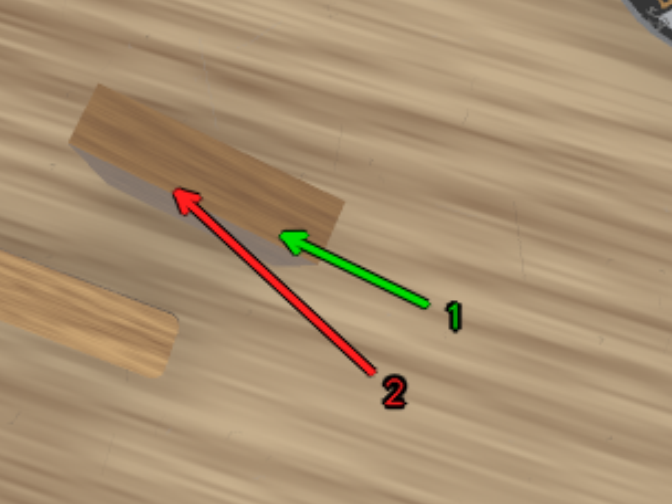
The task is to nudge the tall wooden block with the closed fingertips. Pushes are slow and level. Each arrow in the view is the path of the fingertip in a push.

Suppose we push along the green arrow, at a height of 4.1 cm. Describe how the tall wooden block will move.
It slides along with almost no turn.
